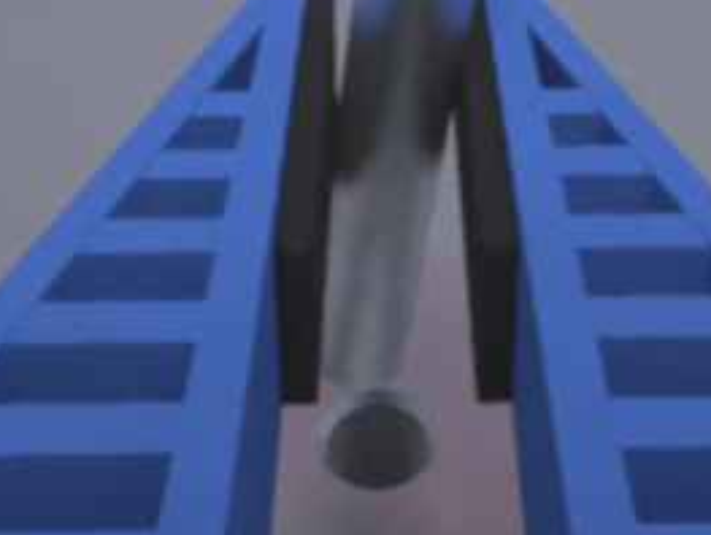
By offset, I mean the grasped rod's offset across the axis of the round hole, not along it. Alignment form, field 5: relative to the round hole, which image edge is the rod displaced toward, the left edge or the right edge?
Left edge
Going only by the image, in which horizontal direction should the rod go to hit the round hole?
Rightward
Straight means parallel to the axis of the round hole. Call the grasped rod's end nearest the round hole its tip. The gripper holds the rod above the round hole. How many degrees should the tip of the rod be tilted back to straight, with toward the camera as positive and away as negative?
+5°
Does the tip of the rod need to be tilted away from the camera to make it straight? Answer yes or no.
no
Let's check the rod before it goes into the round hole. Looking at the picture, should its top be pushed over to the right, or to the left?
Left
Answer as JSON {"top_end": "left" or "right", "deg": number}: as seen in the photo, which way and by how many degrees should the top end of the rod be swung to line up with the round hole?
{"top_end": "left", "deg": 8}
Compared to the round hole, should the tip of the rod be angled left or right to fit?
Right.
